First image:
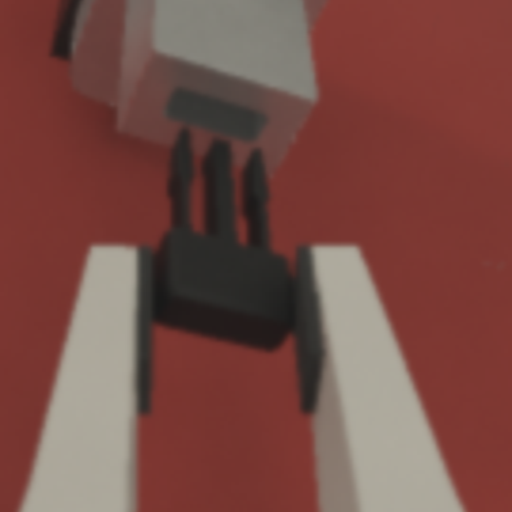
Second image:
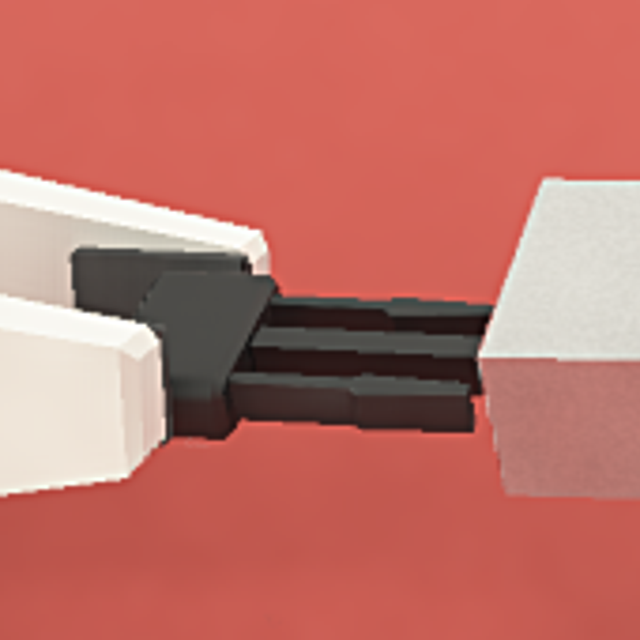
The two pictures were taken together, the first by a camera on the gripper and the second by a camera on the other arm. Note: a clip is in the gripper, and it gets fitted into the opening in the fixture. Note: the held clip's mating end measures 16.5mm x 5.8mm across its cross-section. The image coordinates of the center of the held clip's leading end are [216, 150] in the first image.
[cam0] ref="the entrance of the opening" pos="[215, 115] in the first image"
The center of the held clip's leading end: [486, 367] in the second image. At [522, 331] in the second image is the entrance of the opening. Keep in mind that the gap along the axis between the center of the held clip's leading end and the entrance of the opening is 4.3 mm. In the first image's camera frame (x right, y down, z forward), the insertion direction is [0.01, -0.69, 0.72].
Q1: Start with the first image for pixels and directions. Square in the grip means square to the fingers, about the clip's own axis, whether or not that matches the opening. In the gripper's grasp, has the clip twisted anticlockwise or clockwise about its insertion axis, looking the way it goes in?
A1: Clockwise
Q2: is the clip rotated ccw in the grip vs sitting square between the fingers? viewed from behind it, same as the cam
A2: no
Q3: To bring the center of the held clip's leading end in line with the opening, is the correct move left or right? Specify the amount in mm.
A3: 0.1 mm right
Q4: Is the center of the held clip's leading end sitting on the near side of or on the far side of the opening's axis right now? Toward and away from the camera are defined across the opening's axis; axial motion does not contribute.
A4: far side
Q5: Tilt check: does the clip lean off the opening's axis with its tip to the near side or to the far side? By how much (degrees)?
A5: 2° to the far side
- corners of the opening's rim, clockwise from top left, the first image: [174, 85], [271, 115], [255, 144], [160, 116]
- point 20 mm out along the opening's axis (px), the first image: [218, 194]
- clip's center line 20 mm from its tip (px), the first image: [220, 228]
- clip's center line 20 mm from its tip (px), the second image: [311, 358]
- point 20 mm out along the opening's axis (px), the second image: [347, 328]
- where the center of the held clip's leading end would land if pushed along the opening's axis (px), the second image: [524, 368]
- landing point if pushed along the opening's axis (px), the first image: [215, 134]
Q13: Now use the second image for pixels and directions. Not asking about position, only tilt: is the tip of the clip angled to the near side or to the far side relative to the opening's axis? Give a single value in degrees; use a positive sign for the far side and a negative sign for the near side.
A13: 1
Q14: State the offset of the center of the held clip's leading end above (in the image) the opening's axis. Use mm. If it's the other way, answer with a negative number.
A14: -3.9
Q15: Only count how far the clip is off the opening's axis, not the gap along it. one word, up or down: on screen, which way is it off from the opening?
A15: down
